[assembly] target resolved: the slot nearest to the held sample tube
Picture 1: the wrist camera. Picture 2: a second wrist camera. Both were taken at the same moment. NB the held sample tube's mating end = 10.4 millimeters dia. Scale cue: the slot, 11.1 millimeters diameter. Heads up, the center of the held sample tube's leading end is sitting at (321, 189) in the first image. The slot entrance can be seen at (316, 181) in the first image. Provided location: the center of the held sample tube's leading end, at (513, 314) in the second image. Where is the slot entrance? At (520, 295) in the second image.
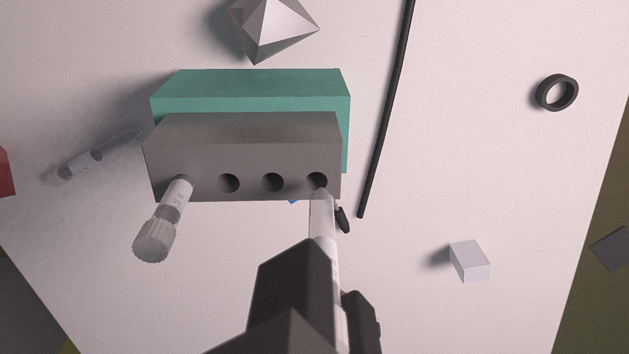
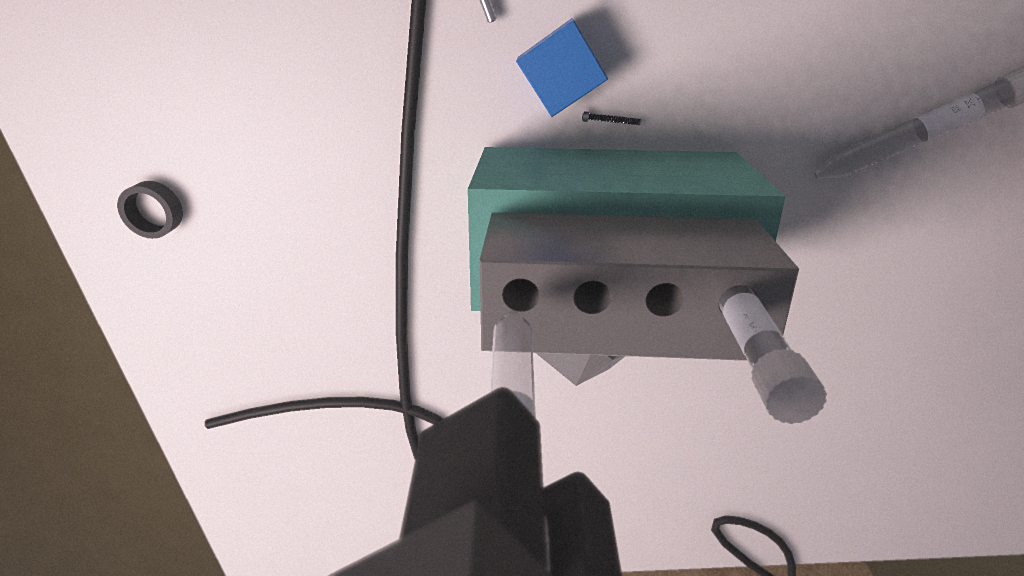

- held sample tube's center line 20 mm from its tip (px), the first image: (321, 214)
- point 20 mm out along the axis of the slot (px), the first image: (318, 205)
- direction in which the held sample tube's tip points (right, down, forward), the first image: [0.01, -0.48, 0.88]
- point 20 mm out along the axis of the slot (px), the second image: (517, 329)
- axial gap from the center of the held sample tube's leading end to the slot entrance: 9 mm
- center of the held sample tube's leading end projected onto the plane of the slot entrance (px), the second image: (514, 299)
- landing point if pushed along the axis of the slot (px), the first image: (319, 179)
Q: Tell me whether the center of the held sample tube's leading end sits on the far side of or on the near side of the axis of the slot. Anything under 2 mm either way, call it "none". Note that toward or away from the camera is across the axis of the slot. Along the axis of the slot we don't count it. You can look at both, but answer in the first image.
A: none
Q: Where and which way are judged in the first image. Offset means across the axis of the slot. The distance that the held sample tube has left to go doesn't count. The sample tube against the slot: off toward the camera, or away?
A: toward the camera
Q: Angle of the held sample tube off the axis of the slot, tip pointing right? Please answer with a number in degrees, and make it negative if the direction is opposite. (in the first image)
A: 2.7
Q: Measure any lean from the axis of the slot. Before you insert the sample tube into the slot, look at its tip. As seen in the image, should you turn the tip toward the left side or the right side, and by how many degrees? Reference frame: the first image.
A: The left side, 2.7 degrees
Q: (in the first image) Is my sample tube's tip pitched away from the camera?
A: Yes.
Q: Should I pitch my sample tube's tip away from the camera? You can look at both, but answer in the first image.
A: No.
